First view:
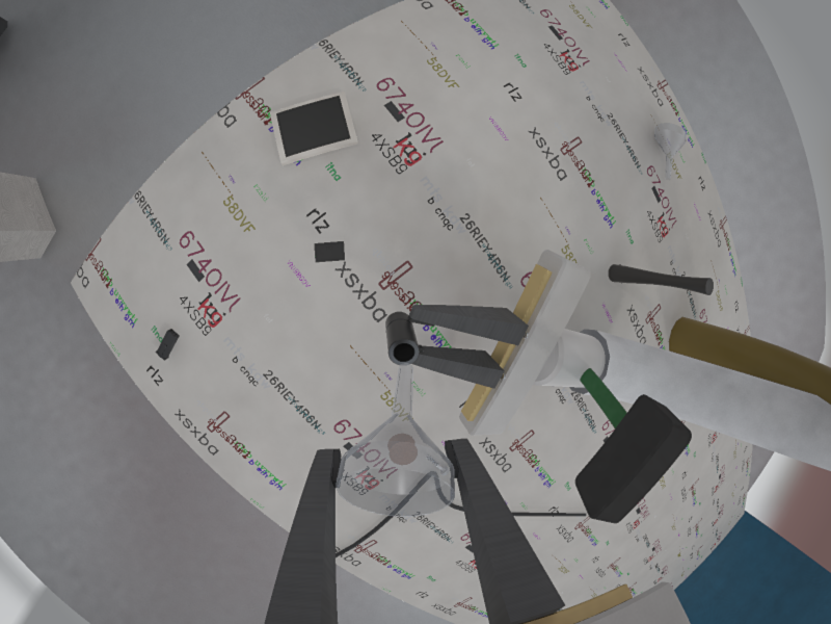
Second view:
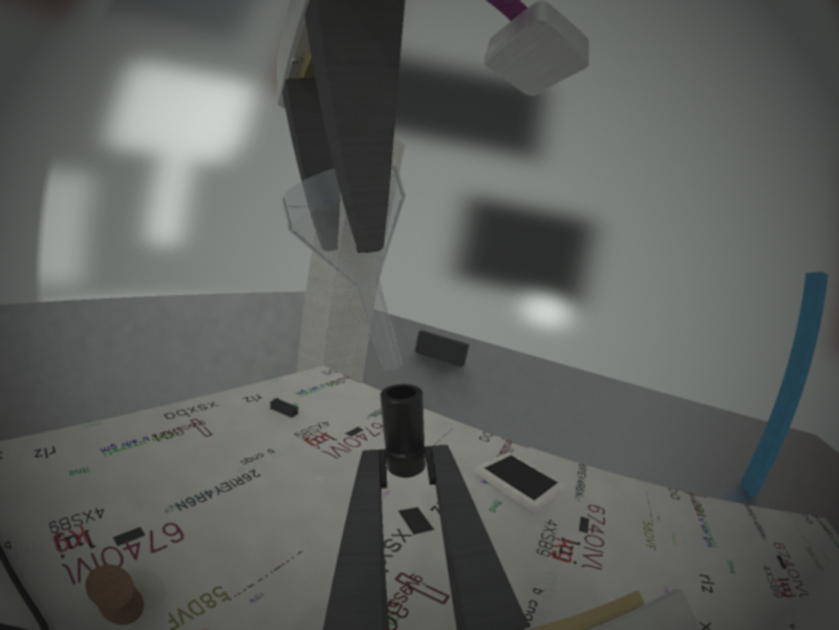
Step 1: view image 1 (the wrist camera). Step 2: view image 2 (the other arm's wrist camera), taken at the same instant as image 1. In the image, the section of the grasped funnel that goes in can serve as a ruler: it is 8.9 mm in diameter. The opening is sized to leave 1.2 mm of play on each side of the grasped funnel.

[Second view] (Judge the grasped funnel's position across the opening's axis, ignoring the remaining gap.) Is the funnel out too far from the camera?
No

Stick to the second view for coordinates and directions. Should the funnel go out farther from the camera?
Yes

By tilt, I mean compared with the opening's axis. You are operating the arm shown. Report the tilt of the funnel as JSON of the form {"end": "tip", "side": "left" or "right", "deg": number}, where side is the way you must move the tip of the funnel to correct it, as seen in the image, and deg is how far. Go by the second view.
{"end": "tip", "side": "left", "deg": 13.4}

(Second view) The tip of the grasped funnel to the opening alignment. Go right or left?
Right

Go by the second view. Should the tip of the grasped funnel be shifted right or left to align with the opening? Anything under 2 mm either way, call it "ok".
Right

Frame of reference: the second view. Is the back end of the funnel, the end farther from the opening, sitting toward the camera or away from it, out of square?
Away from it

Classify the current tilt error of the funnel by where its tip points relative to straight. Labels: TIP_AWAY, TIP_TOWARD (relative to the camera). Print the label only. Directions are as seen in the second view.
TIP_TOWARD
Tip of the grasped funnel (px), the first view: (406, 368)
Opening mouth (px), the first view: (404, 352)
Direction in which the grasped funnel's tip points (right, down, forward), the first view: [0.04, -0.56, 0.83]
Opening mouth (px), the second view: (401, 392)
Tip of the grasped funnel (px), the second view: (393, 366)
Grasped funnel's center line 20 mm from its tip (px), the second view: (376, 313)
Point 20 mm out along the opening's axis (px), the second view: (398, 341)
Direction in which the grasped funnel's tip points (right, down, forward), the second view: [0.27, 0.95, 0.16]
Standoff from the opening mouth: 10.8 mm
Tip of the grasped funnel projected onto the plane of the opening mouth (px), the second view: (394, 393)
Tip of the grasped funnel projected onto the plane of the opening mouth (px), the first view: (404, 357)

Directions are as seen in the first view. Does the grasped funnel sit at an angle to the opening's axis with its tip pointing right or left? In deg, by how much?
10.6 deg right

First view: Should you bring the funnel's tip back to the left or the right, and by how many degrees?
The left, 10.6°
